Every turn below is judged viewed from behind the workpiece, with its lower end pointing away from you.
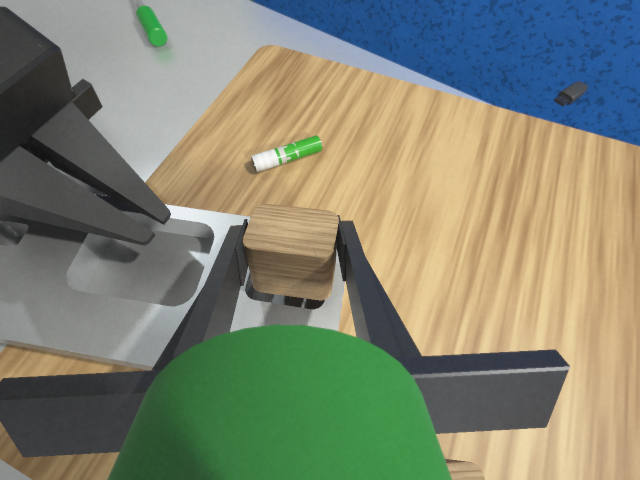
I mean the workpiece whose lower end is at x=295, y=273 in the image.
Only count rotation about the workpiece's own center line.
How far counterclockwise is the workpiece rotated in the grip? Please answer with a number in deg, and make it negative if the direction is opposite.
-12
